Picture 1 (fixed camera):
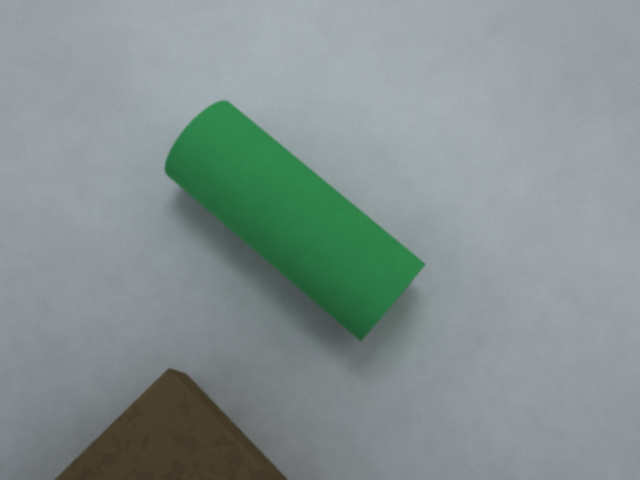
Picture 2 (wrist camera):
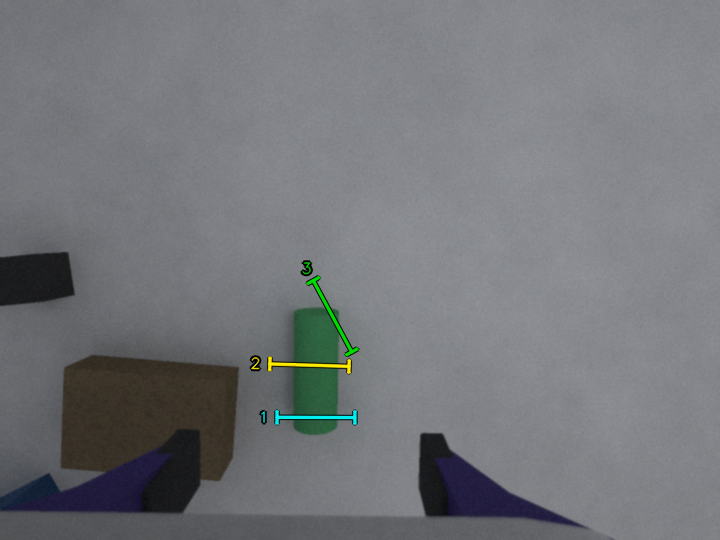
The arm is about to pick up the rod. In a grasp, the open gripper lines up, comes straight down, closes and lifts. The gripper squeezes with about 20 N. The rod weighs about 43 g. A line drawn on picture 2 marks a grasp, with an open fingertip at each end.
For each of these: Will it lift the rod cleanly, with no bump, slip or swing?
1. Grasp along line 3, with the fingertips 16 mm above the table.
No
